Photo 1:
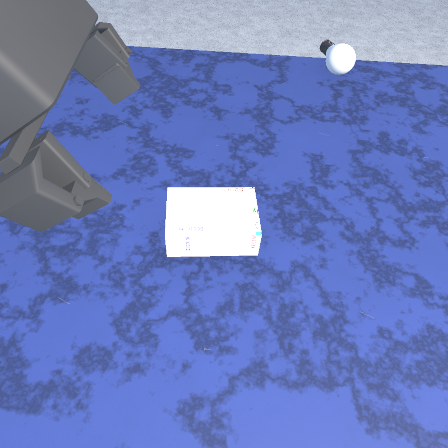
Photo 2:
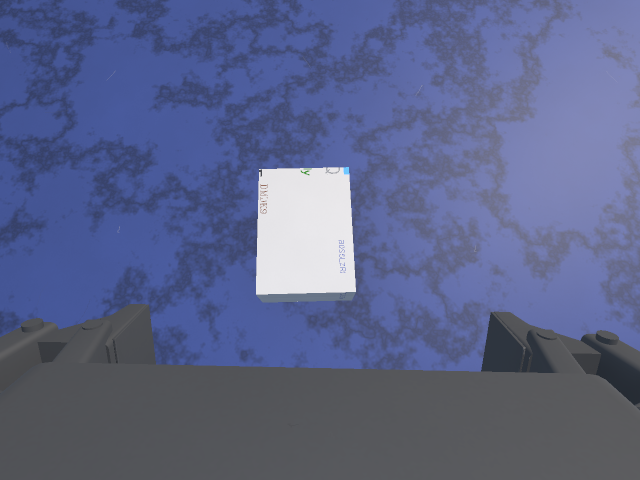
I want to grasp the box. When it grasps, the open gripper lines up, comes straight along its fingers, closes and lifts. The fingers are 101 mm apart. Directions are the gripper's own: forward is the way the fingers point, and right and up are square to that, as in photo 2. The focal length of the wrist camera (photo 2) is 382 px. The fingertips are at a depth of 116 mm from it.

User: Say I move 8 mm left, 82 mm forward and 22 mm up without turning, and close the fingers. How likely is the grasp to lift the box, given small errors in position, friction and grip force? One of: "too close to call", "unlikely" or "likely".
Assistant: unlikely

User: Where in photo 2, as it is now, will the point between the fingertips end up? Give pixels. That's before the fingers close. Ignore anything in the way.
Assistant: (305, 212)

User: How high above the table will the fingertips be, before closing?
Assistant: 36 mm
